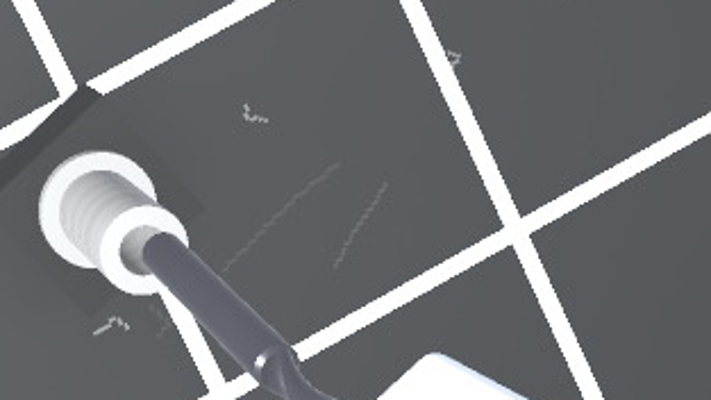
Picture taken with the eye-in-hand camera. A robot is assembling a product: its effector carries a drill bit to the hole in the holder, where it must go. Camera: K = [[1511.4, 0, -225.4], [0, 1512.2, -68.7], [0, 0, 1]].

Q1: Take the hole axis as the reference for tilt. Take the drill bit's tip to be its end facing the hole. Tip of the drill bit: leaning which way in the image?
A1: Left
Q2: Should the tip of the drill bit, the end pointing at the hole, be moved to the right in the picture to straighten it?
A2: Yes
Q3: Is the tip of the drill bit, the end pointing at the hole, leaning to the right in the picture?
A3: No
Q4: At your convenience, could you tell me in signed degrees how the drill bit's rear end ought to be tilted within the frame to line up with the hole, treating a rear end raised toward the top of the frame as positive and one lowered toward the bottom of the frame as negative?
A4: +8°
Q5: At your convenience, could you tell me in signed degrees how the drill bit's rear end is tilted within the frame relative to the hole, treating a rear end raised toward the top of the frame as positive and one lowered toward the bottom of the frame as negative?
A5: -8°
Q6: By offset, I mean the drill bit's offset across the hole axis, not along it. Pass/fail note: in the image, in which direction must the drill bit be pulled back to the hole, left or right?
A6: Left
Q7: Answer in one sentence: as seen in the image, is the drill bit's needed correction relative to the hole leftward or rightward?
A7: Its needed correction is leftward.
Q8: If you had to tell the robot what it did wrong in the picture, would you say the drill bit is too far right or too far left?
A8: I'd say it's too far right.
